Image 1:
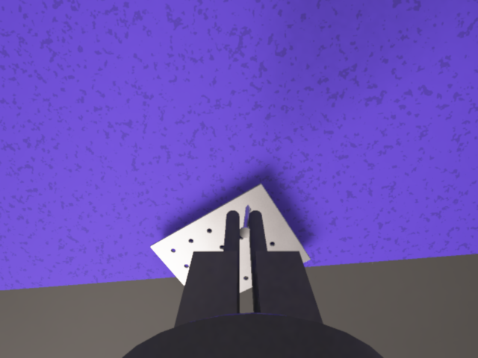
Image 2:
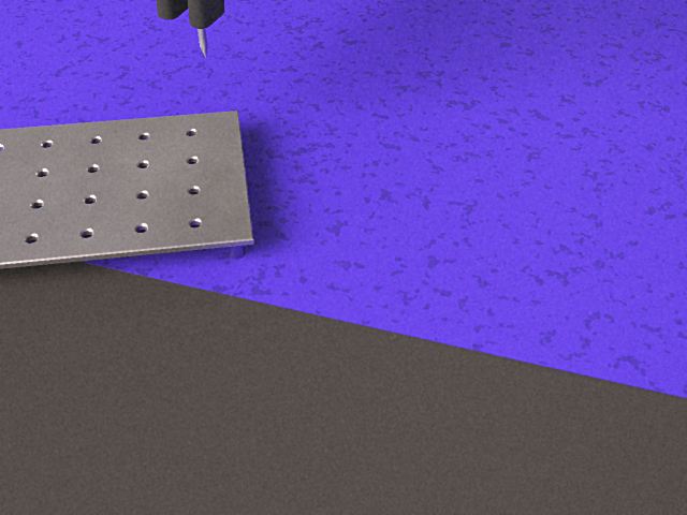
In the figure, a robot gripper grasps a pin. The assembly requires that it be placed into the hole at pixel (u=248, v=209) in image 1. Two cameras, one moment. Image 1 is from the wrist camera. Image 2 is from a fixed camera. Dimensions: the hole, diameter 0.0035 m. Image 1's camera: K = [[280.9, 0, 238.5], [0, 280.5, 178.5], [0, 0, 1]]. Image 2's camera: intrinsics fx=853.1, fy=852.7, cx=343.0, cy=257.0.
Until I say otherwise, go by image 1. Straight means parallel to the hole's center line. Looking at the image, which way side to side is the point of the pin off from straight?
Right
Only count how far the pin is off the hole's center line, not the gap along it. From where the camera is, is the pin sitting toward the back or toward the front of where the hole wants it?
front
